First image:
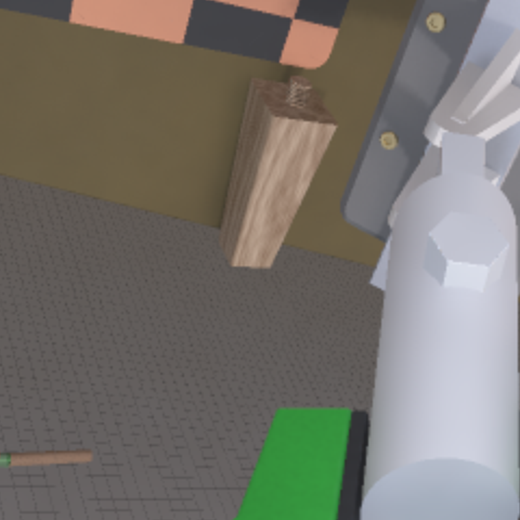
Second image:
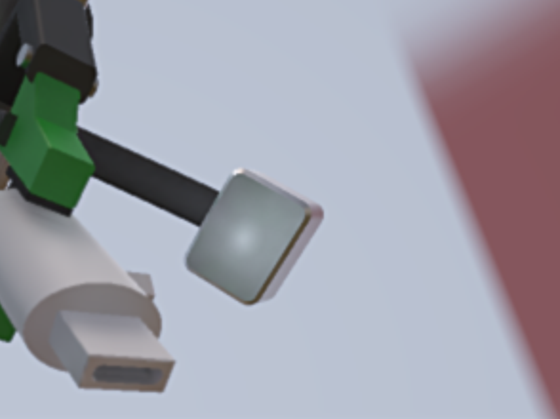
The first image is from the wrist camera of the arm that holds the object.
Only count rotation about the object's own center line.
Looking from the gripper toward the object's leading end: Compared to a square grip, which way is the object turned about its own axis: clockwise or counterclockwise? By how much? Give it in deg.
11° clockwise
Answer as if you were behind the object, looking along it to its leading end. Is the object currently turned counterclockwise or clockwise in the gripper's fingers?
clockwise
